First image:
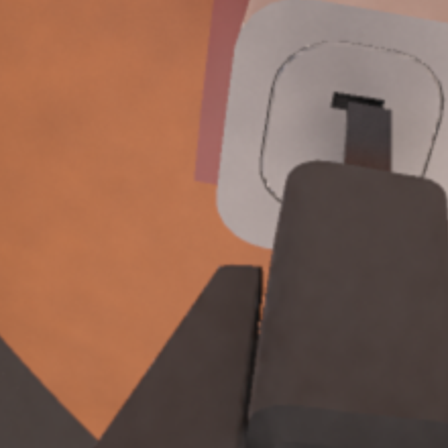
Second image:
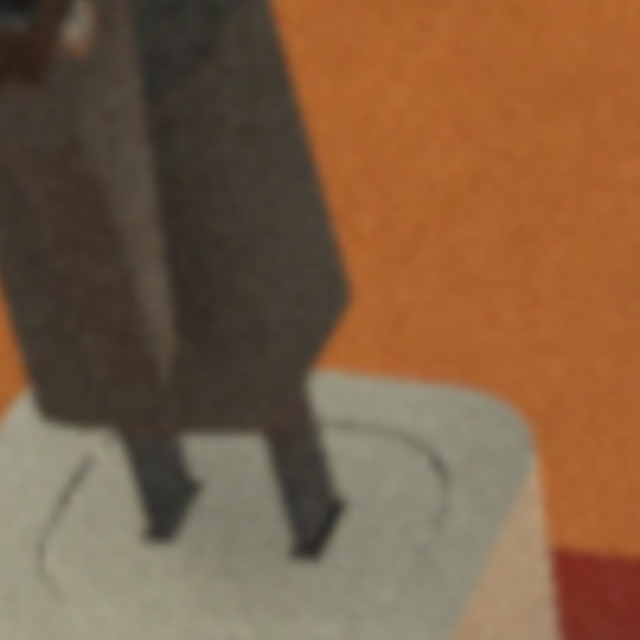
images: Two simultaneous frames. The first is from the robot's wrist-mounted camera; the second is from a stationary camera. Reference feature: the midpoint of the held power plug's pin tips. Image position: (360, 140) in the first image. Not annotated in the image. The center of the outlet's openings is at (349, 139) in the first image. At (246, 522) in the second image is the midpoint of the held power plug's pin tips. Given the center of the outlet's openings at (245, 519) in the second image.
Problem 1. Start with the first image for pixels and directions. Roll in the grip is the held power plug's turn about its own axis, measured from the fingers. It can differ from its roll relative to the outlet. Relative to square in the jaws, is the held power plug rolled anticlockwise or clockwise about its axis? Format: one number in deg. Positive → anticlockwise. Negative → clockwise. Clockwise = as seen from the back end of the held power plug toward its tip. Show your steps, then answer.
Across its tip, its midline runs from (339, 136) to (380, 144)
Square in the fingers, that would run from (339, 139) to (381, 141)
So it's rolled about 9° clockwise
Answer: -9
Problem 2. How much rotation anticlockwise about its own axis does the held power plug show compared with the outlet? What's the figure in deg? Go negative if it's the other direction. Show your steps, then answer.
Across its tip, its midline runs from (339, 136) to (380, 144)
Matched to the outlet, that would run from (339, 137) to (380, 144)
So it's rolled about 0°
Answer: 0
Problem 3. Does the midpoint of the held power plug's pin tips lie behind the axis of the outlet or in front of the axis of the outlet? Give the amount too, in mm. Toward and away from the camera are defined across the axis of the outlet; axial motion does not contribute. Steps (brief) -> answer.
The first image: tip at (360, 140), outlet at (349, 139)
The second image: tip at (246, 522), outlet at (245, 519)
Let g be the gap along the axis, d the offset away from the first image's camera, and s the offset to the right in the first image
s ≈ 1.6 mm
In the first image it looks 0.2 mm out along the axis: 0.56 g + 0.83 d - 0.01 s = 0.2
In the second image it looks -0.3 mm out along the axis: 0.76 g + 0.16 d - 0.63 s = -0.3
Solving: g = 1.0 mm, d = -0.4 mm
Answer: 0.4 mm in front
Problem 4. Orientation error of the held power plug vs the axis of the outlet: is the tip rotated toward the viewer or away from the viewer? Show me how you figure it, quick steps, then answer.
If it were straight, the held power plug would be seen about 34° from end-on
It's seen about 41° from end-on
Its back end leans 41 - 34 = 7° away from the viewer, so its tip points toward the viewer
Answer: toward
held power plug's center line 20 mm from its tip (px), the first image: (355, 241)
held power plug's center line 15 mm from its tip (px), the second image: (203, 378)
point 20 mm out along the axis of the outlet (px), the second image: (216, 332)
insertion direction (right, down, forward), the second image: [0.02, 0.86, 0.51]
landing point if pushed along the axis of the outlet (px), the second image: (247, 532)
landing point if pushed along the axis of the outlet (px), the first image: (360, 136)
